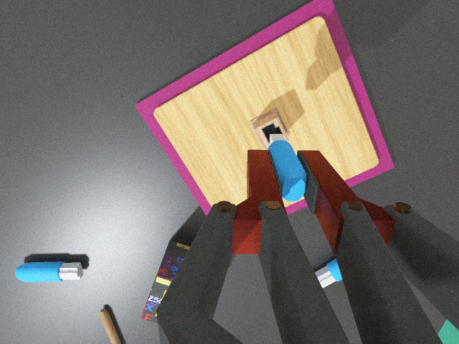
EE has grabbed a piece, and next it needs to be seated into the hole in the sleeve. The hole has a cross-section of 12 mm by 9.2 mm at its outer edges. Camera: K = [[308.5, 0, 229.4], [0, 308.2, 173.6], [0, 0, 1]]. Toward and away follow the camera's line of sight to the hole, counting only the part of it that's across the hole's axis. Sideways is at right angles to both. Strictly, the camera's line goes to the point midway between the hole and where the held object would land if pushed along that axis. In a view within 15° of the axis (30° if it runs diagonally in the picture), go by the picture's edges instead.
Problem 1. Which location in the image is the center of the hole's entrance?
[271, 135]

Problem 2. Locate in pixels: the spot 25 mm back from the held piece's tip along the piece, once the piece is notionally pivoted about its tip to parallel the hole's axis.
[281, 159]

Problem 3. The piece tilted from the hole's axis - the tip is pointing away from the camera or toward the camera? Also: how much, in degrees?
toward, 5 degrees

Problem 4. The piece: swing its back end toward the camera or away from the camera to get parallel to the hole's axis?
toward

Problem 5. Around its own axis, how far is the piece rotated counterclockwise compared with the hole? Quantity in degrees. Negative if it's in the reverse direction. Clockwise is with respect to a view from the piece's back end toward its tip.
-29

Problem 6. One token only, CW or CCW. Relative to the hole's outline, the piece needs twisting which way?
CCW

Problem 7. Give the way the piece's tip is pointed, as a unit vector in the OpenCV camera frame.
[-0.01, -0.44, 0.90]

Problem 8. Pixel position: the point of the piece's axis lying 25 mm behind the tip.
[282, 162]

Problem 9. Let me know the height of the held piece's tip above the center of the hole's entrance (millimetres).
18.8 mm

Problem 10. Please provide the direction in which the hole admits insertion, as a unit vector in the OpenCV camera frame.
[0.03, -0.38, 0.93]

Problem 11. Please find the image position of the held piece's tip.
[275, 143]

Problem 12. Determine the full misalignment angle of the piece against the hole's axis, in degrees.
5 degrees
